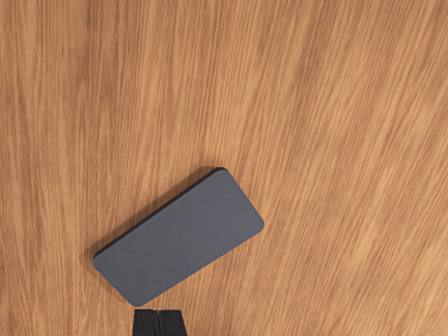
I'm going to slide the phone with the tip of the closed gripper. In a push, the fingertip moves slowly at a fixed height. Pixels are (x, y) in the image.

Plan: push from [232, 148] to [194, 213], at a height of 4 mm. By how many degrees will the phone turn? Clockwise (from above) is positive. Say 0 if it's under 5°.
0

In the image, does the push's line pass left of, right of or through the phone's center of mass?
Through it
